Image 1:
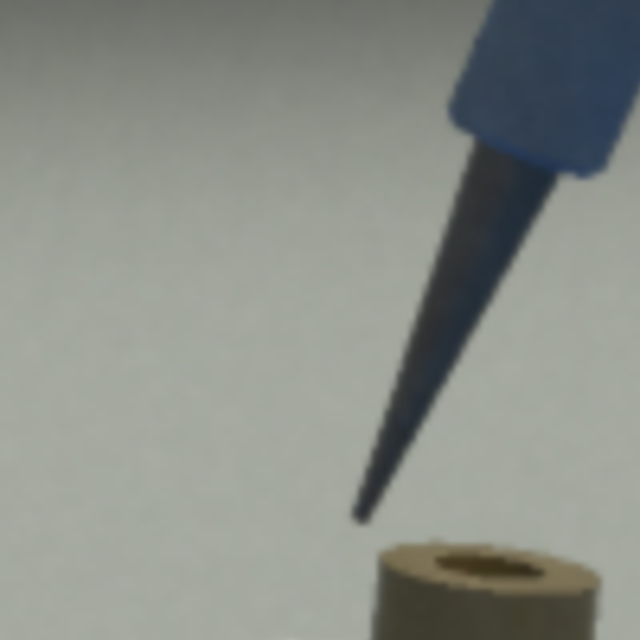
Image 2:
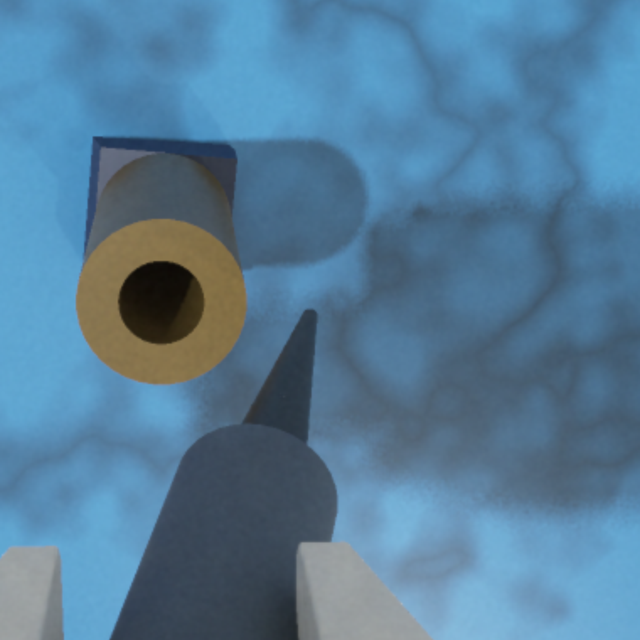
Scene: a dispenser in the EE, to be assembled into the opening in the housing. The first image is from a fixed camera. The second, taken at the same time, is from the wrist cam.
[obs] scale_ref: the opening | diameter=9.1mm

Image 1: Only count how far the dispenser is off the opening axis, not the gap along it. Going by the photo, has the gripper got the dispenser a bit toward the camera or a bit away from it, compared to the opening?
A bit away from the camera, 11.2 mm.

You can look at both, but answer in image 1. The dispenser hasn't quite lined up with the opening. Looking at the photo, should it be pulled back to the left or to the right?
It should be pulled back to the right.

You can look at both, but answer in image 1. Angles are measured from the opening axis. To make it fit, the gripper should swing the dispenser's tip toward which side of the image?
Right
